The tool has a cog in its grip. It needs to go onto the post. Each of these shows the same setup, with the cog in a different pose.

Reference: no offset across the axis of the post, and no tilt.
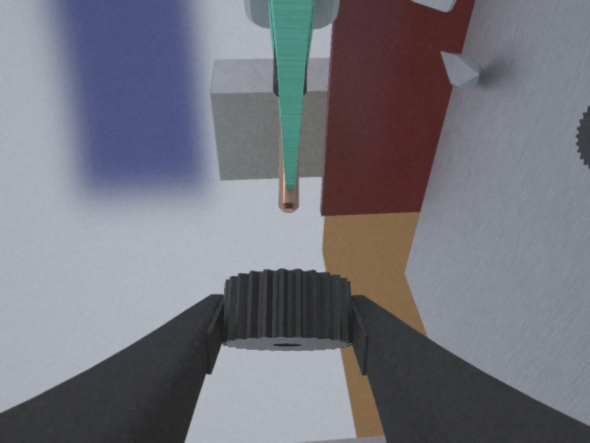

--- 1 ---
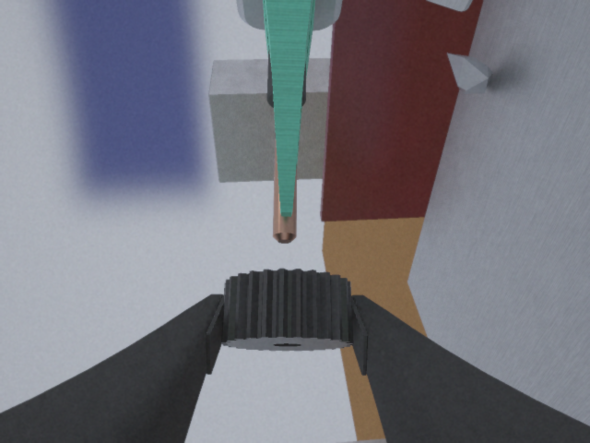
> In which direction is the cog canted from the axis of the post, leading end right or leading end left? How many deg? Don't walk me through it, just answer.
0°
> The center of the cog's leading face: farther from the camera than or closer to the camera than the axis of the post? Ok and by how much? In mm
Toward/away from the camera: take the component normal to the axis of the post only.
17 mm farther
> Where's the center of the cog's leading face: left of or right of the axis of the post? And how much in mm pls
1 mm right
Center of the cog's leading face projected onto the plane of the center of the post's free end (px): [288, 256]
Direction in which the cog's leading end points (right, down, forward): [0.00, -0.93, 0.37]

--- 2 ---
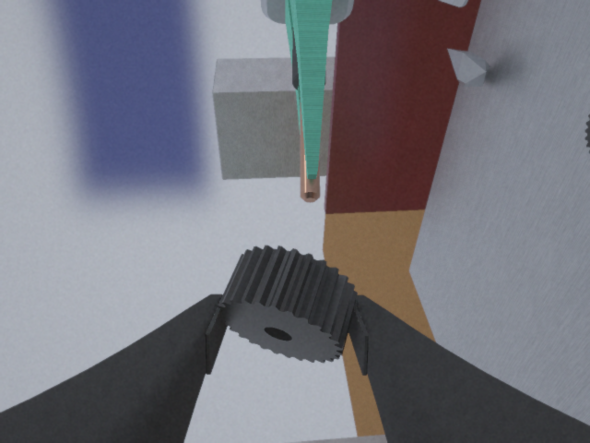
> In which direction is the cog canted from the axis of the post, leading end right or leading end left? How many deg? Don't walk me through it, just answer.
18° right
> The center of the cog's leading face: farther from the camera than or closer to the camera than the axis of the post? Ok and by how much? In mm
0 mm
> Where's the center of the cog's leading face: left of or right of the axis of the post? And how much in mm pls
5 mm left
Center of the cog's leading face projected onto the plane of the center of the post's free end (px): [297, 200]
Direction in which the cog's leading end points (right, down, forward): [0.31, -0.78, 0.54]

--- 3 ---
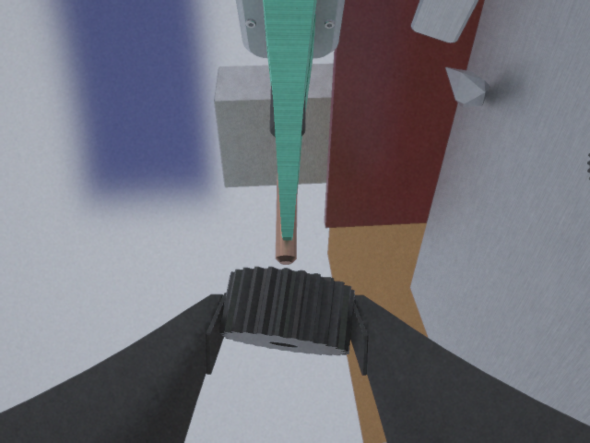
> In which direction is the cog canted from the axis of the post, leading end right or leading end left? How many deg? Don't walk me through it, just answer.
8° right
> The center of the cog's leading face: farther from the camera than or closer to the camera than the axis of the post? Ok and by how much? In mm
1 mm farther
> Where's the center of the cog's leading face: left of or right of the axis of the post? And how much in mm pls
2 mm right
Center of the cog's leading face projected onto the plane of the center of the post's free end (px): [292, 264]
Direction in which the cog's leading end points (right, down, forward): [0.14, -0.92, 0.36]

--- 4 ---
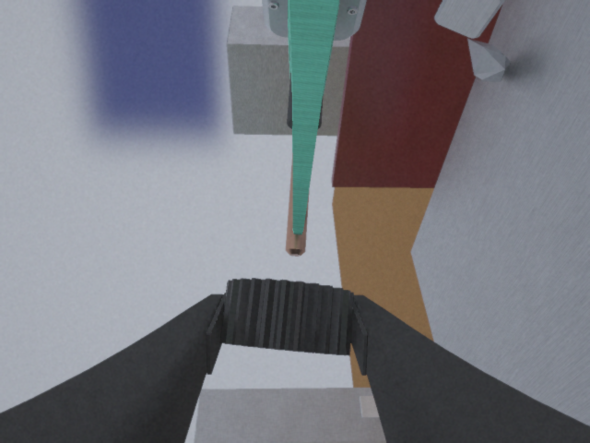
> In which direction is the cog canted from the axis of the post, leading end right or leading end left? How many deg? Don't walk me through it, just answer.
1° right
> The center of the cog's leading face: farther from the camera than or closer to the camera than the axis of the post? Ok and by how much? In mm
12 mm closer
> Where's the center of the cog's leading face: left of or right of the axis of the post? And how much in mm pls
1 mm left
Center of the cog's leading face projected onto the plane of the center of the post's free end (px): [293, 249]
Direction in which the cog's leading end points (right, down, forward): [0.09, -0.96, 0.26]

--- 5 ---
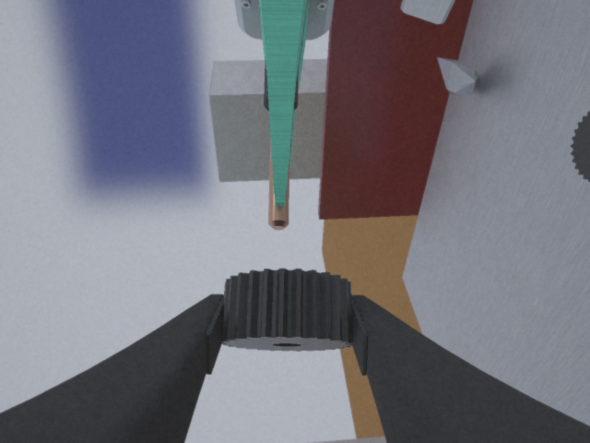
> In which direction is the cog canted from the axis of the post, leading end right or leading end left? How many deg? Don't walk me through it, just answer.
1° right
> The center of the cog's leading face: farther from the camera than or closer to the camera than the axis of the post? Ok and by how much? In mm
2 mm closer
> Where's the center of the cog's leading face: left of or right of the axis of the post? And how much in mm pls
4 mm right
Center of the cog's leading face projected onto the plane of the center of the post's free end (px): [288, 226]
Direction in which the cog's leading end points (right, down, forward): [0.01, -0.93, 0.37]

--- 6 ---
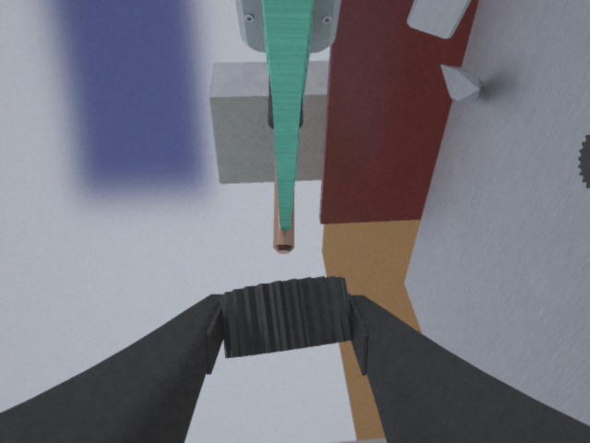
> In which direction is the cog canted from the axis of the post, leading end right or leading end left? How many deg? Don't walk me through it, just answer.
8° left
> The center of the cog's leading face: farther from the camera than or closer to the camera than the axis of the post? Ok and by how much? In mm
2 mm closer
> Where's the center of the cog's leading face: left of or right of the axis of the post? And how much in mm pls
0 mm
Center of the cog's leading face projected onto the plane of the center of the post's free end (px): [283, 251]
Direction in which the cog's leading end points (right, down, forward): [-0.14, -0.96, 0.25]

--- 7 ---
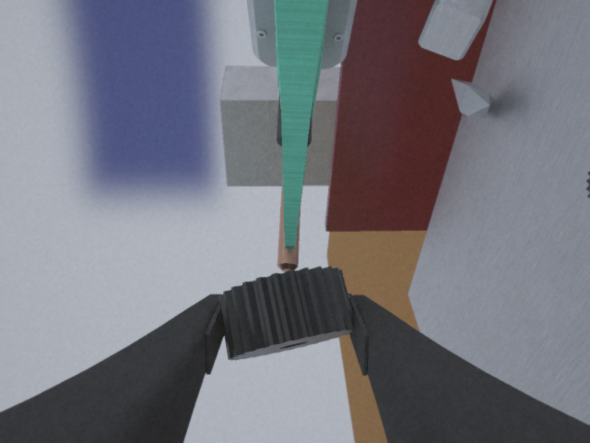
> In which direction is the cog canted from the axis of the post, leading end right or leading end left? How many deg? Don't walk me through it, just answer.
15° left
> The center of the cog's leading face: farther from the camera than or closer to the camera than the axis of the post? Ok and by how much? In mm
4 mm closer
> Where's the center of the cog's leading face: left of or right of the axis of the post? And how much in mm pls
2 mm left
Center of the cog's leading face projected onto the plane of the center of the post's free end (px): [282, 267]
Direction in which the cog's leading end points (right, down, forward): [-0.22, -0.92, 0.32]
